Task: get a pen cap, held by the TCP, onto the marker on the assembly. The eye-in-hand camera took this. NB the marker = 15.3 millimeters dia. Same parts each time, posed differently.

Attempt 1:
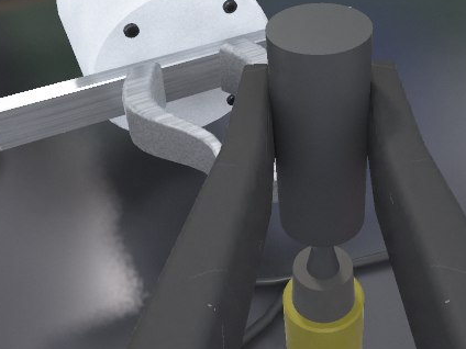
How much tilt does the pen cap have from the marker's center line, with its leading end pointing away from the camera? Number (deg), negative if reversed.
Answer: 0
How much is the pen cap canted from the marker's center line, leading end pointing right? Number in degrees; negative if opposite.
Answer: 0
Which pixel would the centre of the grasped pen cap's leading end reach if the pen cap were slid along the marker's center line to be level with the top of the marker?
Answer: x=322, y=244
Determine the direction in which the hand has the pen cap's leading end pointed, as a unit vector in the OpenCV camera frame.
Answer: [0.03, 0.78, 0.63]
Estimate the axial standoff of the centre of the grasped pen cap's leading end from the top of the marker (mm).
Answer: 9.0 mm

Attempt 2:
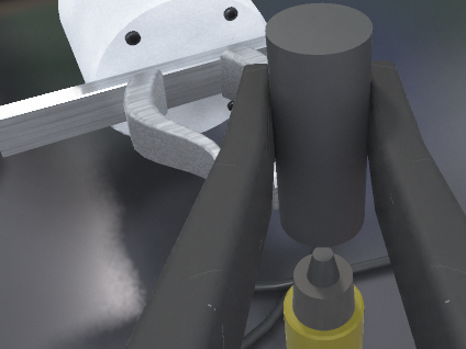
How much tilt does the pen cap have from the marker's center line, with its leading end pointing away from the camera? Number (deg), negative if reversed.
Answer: 0
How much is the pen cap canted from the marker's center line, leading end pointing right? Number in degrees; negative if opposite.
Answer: 0
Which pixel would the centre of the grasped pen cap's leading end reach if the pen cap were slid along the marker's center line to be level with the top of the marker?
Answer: x=322, y=252
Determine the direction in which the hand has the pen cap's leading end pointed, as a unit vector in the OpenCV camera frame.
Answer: [0.03, 0.78, 0.63]
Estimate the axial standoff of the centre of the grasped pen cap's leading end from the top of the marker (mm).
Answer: 11.6 mm

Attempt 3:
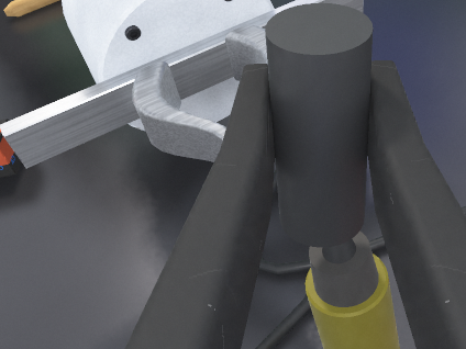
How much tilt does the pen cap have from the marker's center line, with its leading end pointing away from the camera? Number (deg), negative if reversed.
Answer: -1
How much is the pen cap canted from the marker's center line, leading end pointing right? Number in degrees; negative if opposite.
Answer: -9
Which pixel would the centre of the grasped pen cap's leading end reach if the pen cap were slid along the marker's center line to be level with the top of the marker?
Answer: x=324, y=225
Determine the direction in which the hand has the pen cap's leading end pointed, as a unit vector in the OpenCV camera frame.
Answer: [0.03, 0.78, 0.63]
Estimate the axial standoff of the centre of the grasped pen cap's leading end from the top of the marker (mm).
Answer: 3.1 mm

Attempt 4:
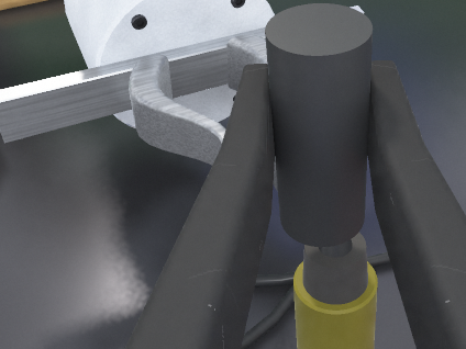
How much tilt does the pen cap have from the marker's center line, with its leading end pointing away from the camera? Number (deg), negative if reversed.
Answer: 3
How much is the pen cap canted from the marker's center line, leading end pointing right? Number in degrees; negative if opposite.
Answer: 0
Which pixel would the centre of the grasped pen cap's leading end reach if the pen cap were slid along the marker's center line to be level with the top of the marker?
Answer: x=322, y=222
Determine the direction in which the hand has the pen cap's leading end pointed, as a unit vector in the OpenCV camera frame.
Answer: [0.04, 0.78, 0.63]
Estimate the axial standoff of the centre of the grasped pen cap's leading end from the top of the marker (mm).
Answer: 1.8 mm

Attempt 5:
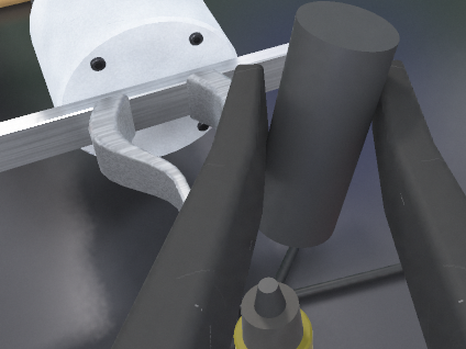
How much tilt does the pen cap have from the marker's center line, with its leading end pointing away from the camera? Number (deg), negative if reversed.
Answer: -2
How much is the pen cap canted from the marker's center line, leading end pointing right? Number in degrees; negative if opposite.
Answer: -14
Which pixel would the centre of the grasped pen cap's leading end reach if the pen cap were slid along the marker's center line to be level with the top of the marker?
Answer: x=296, y=280
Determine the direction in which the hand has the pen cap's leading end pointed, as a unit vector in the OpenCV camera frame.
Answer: [-0.21, 0.79, 0.57]
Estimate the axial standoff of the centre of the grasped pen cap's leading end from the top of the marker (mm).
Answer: 20.8 mm

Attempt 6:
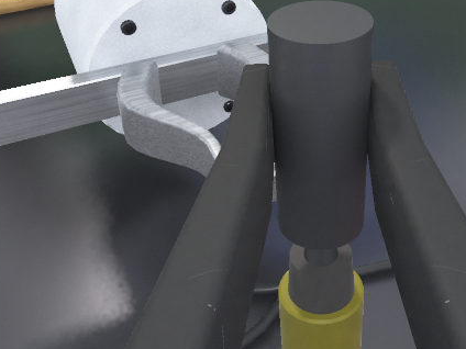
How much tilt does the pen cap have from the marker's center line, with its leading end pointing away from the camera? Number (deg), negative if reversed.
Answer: 0
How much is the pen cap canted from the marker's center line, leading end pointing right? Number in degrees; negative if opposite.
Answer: 0
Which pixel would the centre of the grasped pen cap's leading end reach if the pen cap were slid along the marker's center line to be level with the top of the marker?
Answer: x=320, y=229
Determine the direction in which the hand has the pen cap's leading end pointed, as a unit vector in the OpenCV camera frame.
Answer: [0.02, 0.82, 0.57]
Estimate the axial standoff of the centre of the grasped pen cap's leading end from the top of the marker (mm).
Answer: 2.4 mm

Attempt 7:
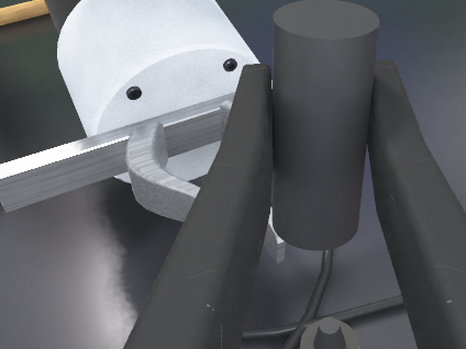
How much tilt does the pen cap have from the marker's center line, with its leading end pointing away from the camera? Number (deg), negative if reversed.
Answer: -6
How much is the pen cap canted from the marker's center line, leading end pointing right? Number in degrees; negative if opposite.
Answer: -3
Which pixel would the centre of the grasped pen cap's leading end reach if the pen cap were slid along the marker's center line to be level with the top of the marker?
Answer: x=317, y=302
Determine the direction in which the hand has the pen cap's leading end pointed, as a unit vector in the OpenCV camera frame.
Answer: [-0.03, 0.84, 0.54]
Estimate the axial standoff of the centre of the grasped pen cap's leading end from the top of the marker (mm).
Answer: 27.3 mm

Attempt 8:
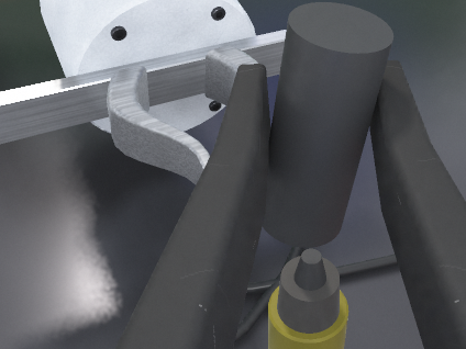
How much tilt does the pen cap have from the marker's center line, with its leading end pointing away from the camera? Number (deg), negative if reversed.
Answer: -1
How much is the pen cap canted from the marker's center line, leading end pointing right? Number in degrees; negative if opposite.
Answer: -7
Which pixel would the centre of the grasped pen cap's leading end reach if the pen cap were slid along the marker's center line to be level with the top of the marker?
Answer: x=298, y=256
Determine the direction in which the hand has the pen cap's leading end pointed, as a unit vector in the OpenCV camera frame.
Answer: [-0.15, 0.78, 0.60]
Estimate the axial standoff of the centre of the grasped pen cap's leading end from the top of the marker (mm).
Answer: 12.6 mm
